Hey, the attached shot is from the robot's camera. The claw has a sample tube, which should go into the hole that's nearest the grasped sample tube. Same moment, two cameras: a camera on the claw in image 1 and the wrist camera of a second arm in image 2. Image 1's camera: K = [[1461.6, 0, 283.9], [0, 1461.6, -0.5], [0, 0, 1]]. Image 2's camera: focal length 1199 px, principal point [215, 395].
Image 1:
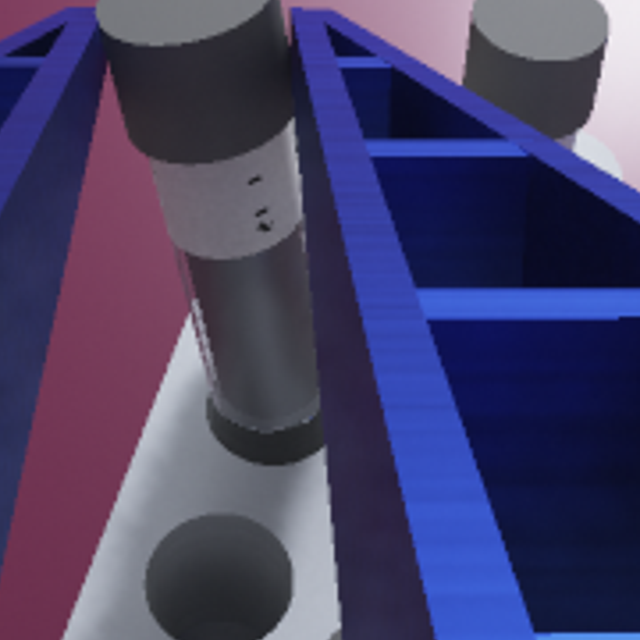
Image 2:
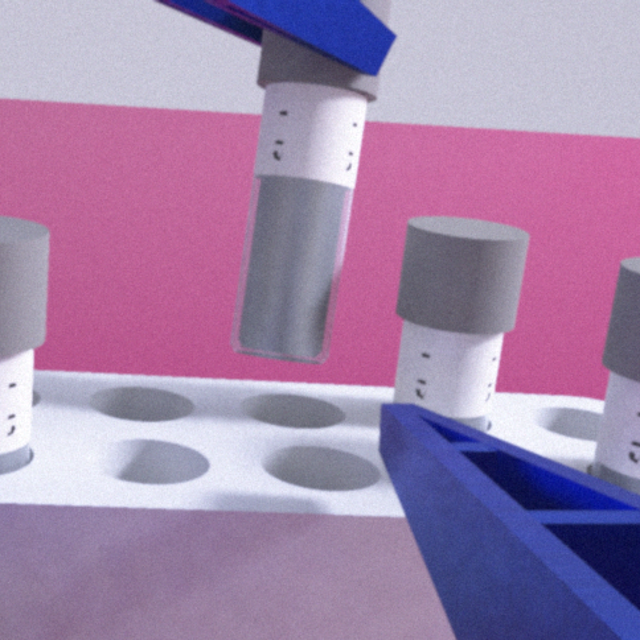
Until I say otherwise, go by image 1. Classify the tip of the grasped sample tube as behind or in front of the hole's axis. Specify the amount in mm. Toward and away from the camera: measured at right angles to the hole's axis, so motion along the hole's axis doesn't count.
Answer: in front, 3 mm
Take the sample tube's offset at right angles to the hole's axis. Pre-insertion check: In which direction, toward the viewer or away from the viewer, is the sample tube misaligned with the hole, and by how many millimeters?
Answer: Toward the viewer, 3 mm
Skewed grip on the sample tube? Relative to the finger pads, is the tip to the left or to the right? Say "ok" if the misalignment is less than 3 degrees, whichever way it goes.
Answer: right
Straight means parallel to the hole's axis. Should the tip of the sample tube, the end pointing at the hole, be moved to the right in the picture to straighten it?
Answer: No
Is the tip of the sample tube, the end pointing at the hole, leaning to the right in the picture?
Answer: Yes
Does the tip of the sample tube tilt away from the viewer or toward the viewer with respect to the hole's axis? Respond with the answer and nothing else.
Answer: toward
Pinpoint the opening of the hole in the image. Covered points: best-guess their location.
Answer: [273, 407]
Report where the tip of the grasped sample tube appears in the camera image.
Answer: [276, 386]
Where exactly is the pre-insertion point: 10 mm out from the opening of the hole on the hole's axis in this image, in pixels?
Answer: [275, 350]
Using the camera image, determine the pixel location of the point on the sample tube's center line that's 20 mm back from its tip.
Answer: [243, 243]
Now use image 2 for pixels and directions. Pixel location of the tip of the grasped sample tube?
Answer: [278, 357]
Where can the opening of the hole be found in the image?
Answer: [292, 410]
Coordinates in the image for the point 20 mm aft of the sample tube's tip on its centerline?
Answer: [299, 212]
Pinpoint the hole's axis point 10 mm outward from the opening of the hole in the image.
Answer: [300, 342]
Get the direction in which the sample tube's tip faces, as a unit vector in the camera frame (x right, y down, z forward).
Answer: [-0.14, 0.99, 0.10]
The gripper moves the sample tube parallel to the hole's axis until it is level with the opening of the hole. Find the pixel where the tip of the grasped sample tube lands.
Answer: [272, 411]
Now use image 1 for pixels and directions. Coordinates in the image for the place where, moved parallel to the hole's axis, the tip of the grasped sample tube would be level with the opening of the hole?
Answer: [274, 431]
